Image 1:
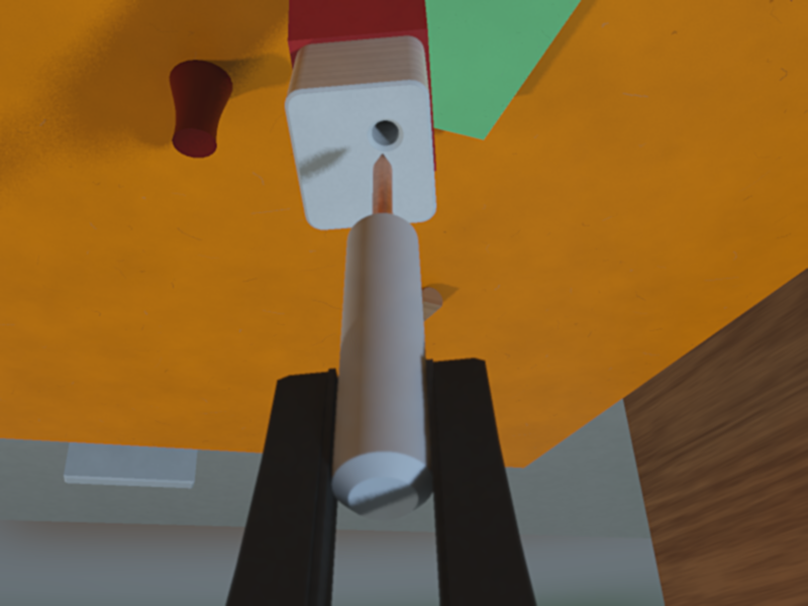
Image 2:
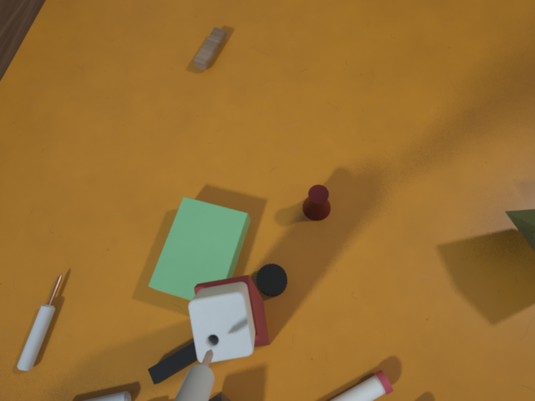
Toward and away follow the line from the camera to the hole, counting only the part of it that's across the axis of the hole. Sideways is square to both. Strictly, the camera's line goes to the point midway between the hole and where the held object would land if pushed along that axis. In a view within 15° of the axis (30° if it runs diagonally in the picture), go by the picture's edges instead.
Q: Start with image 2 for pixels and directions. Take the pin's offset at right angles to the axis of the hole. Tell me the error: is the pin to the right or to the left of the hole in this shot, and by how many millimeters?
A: To the right, 1 millimeter
